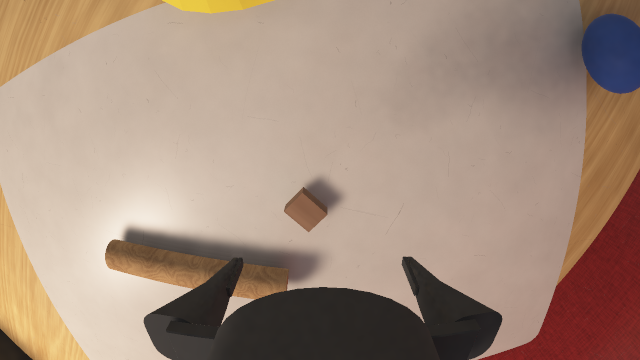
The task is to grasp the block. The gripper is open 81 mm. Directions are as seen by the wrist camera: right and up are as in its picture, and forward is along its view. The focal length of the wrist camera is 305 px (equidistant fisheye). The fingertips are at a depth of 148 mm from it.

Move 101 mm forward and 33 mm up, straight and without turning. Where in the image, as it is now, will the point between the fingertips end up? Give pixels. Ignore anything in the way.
(322, 189)

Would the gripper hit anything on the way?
Yes

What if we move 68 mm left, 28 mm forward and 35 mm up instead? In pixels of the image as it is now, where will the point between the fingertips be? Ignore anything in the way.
(210, 189)

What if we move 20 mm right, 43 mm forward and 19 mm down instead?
(352, 273)

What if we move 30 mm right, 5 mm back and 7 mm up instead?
(385, 249)

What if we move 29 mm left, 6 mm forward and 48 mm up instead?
(266, 166)
